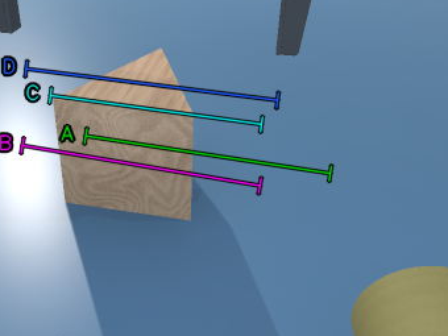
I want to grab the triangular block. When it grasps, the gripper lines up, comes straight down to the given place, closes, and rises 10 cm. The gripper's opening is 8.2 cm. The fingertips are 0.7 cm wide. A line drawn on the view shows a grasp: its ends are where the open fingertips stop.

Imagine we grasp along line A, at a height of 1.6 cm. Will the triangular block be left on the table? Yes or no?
No
